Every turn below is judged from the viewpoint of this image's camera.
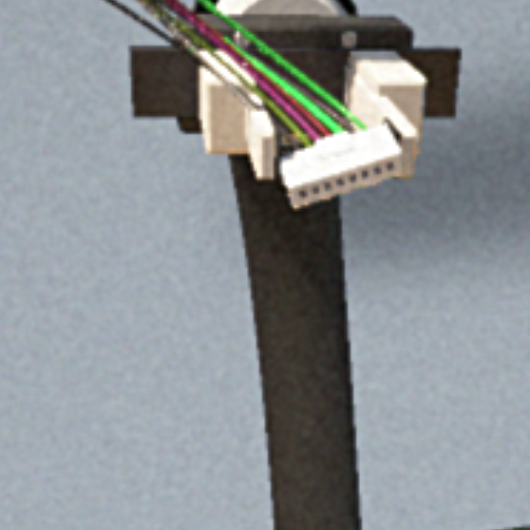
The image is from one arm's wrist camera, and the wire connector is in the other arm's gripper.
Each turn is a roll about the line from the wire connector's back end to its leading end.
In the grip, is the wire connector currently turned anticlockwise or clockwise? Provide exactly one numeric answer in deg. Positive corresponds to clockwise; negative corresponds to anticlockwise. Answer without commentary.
-17
